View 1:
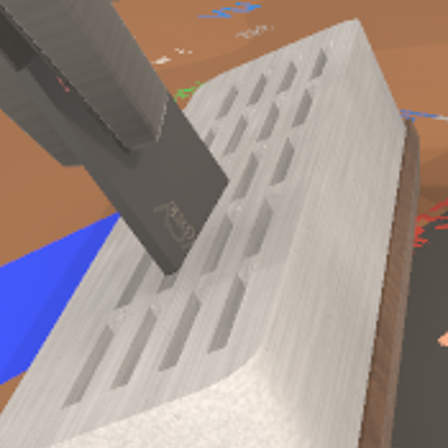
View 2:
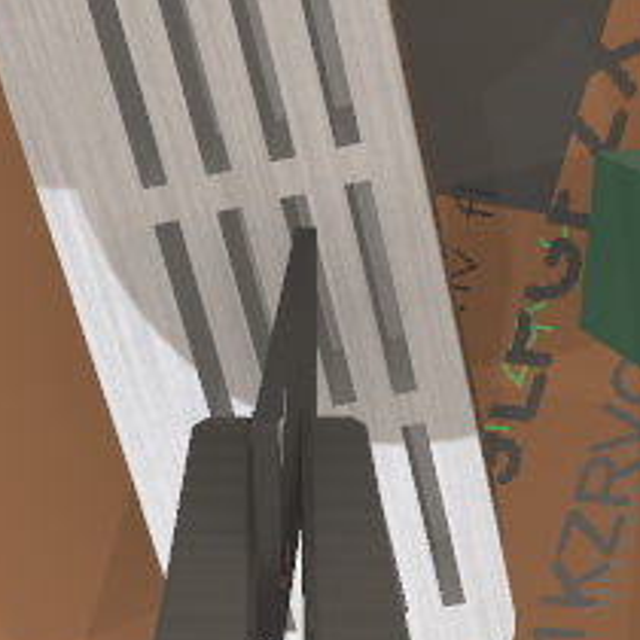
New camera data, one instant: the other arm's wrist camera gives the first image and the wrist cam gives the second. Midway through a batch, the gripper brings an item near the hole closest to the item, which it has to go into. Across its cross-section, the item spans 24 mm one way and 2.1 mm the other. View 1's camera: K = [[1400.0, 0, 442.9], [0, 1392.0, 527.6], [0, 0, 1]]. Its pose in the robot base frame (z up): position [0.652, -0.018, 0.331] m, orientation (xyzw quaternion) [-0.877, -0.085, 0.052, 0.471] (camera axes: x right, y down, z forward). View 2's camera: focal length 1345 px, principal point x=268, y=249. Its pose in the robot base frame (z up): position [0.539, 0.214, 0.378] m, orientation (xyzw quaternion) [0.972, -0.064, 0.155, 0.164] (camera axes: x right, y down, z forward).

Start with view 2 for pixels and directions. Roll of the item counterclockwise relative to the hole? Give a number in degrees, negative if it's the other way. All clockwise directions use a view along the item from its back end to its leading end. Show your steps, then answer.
Across its leading end, its midline runs from x=296, y=328 to x=317, y=329
Matched to the hole, that would run from x=296, y=330 to x=316, y=327
So it's rolled about 13° clockwise
Answer: -13
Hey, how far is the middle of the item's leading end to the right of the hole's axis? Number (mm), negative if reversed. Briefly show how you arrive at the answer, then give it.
Leading end at x=306, y=329, hole at x=319, y=303
Gap along the axis ≈ 3.1 mm
Pushed straight in, it lands at x=307, y=315
Its miss has a component of 12.0 px left
Scale that way ≈ 9.64 px/mm
Offset = 12.0 / 9.64 = 1.2 mm
Answer: -1.2
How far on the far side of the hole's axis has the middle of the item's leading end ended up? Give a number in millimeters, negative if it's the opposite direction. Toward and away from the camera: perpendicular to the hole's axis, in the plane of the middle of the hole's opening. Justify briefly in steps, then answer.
View 2: leading end at x=306, y=329, hole at x=319, y=303
View 1: leading end at x=199, y=227, hole at x=220, y=239
Let g be the gap along the axis, d the offset away from view 2's camera, and s the offset to the right in view 2
s ≈ -1.2 mm
In view 2 it looks 2.6 mm out along the axis: 0.44 g + 0.9 d + 0.01 s = 2.6
In view 1 it looks 2.9 mm out along the axis: 0.96 g - 0.23 d - 0.15 s = 2.9
Solving: g = 3.2 mm, d = 1.4 mm
Answer: +1.4
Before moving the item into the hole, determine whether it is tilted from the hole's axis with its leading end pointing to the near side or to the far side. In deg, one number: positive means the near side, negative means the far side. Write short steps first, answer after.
If it were straight, the item would be seen about 27° from end-on
It's seen about 34° from end-on
Its back end leans 34 - 27 = 7° to the far side, so its leading end points to the near side
Answer: +7
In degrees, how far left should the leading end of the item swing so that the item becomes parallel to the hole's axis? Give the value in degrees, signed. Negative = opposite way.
+5
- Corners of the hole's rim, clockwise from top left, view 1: x=226, y=212, x=241, y=205, x=215, y=270, x=197, y=277
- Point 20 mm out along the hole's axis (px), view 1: x=152, y=110
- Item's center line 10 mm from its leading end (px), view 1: x=157, y=168
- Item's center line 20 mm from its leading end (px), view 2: x=284, y=452
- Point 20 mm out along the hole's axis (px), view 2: x=318, y=401
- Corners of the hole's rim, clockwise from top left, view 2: x=279, y=198, x=305, y=193, x=357, y=402, x=333, y=406
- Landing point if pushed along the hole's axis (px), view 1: x=209, y=246
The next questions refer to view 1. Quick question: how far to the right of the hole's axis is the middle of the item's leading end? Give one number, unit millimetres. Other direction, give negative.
-1.8
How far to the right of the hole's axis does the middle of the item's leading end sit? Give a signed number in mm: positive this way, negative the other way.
-1.8
